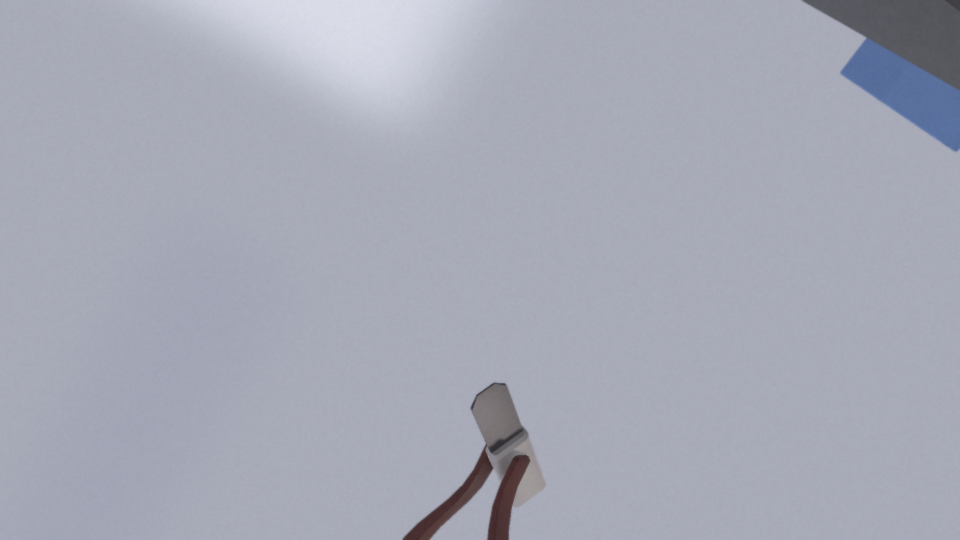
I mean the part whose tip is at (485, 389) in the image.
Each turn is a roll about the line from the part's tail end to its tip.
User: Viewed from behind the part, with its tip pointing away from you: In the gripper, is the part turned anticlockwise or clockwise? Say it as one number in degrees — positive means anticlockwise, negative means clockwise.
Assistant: +18
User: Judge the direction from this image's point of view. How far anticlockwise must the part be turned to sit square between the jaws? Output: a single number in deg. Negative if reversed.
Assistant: +18
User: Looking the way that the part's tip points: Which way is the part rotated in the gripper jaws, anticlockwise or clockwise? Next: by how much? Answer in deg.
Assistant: 18 degrees anticlockwise
